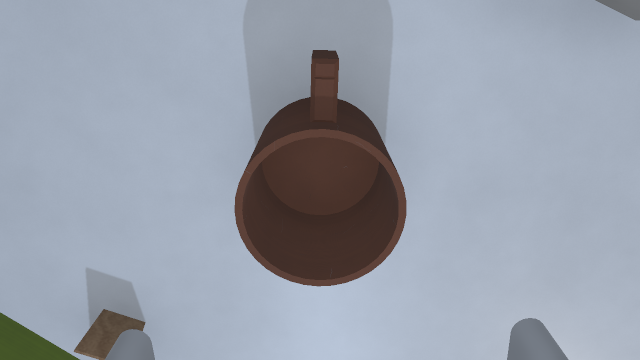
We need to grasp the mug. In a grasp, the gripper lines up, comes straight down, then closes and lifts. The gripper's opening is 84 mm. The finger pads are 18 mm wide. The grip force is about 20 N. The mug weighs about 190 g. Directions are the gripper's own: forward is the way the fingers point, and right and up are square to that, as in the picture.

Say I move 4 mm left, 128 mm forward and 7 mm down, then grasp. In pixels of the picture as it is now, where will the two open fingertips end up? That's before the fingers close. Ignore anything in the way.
(235, 188) and (401, 183)

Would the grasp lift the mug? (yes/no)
yes

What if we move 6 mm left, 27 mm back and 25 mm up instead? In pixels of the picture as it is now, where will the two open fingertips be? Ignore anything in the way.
(39, 353) and (548, 339)

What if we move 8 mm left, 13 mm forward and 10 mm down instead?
(148, 352) and (453, 343)

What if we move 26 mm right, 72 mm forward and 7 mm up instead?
(283, 206) and (504, 199)

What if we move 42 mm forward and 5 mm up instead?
(197, 252) and (458, 244)
